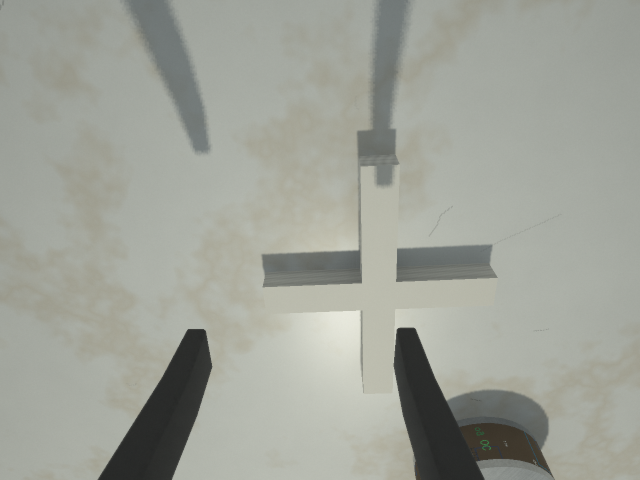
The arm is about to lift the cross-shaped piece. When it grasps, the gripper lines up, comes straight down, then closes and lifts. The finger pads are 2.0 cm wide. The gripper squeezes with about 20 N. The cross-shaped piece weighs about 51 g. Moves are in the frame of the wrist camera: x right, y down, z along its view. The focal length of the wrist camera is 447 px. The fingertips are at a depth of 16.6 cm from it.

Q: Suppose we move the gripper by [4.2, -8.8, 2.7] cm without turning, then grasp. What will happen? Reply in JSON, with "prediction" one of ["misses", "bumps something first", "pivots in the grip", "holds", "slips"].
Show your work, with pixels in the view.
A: Open fingertips: [321, 129] and [482, 127]
Their height above the table: 0.7 cm
Way in: clear.
Between the pads: nothing. They close 0.4 cm to the side of it.
Answer: {"prediction": "misses"}
